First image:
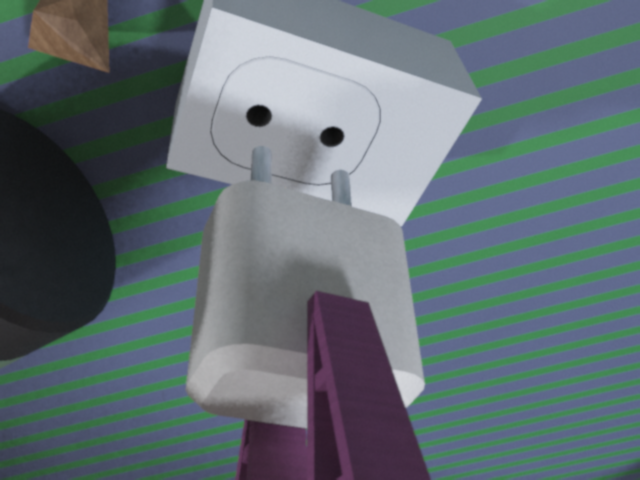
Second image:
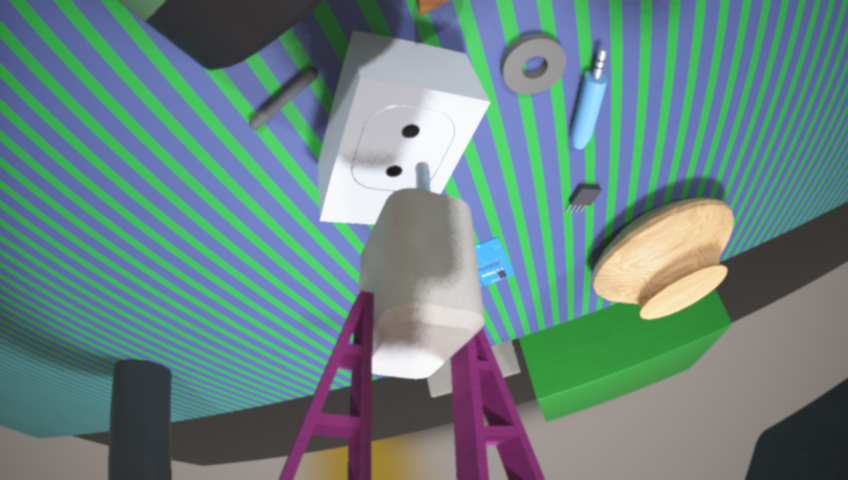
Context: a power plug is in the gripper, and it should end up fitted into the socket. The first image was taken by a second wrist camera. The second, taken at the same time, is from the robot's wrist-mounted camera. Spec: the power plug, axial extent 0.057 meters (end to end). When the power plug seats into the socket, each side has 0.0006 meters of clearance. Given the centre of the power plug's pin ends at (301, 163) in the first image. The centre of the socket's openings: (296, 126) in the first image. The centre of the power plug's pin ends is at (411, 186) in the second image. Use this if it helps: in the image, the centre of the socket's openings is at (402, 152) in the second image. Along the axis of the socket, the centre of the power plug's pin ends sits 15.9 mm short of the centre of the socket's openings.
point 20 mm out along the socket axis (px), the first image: (302, 176)
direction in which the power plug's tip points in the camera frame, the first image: [-0.03, -0.79, 0.62]
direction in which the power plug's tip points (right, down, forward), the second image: [-0.03, -0.79, 0.62]
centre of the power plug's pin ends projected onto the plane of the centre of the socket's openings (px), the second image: (403, 152)
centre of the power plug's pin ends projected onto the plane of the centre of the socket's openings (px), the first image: (297, 124)
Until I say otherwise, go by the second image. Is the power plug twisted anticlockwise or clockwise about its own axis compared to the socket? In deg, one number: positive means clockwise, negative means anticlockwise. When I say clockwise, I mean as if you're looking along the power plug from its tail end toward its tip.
2
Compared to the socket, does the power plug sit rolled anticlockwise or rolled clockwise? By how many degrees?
clockwise, 2°
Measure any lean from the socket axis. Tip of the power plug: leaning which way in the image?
Right
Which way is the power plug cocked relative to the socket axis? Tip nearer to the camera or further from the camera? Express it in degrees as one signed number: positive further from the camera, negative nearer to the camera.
4
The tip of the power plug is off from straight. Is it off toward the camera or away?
away
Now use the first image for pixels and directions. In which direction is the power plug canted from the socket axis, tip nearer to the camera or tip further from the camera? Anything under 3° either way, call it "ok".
nearer
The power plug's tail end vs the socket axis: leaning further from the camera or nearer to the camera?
further
